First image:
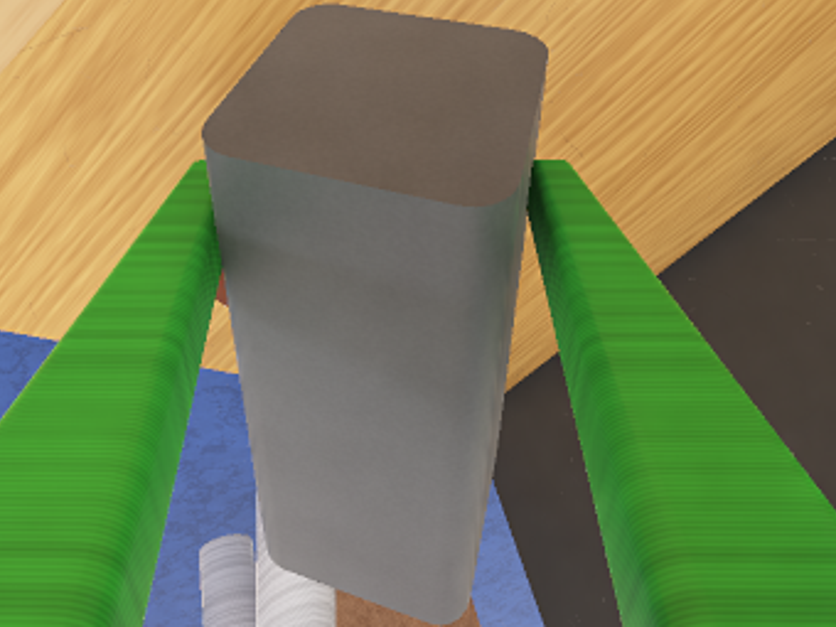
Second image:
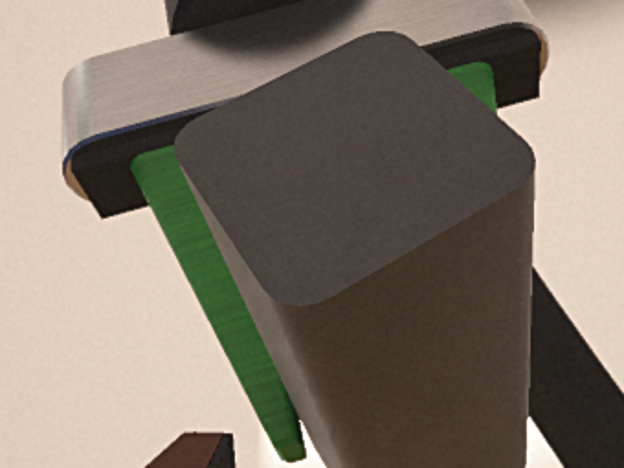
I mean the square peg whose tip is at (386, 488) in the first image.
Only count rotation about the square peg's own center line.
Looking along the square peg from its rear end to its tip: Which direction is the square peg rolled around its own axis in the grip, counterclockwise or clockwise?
clockwise
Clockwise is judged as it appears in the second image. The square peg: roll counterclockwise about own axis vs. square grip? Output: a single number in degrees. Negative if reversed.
17
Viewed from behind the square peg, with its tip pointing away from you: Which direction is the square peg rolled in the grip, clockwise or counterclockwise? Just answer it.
clockwise
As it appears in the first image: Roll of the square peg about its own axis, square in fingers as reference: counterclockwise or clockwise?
clockwise
